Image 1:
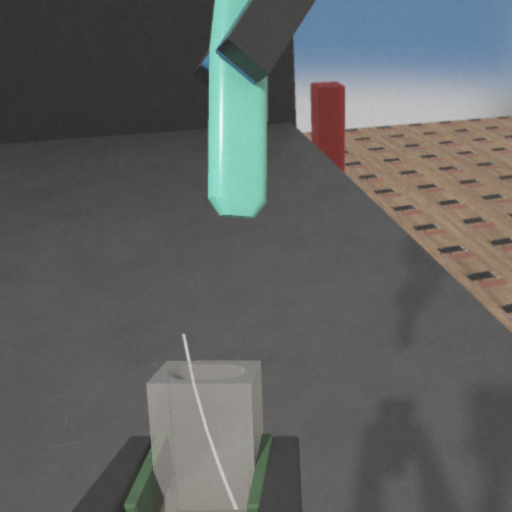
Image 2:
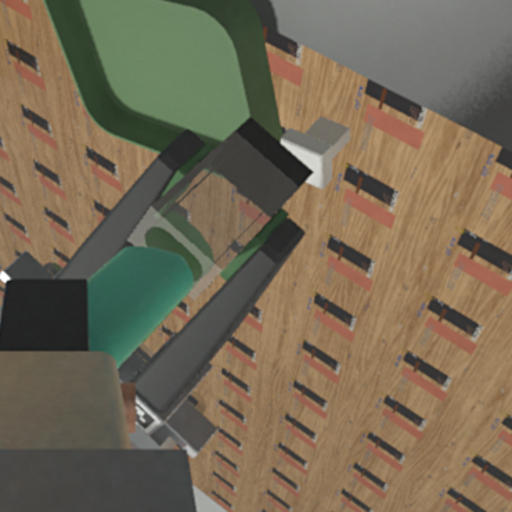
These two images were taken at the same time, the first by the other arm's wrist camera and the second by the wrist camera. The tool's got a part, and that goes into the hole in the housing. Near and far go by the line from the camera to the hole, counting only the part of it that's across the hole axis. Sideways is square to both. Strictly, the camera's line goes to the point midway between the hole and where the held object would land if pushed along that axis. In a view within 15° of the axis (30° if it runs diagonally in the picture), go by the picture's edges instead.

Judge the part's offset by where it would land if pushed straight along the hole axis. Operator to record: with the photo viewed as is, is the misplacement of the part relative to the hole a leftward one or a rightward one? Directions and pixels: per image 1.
Rightward

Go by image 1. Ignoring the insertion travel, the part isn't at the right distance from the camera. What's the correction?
Bring it closer to the camera.

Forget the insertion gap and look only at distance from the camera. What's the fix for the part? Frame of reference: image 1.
Move it toward the camera.

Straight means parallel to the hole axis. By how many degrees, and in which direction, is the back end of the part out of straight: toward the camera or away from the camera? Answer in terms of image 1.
13°, away from the camera

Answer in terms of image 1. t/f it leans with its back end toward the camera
false

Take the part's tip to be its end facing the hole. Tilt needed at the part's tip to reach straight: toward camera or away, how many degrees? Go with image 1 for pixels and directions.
Away, 13°

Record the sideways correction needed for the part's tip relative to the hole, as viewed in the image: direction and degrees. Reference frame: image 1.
Right, 3°

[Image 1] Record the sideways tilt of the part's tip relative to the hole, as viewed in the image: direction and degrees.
Left, 3°

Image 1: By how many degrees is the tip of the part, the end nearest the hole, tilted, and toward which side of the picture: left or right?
3° to the left
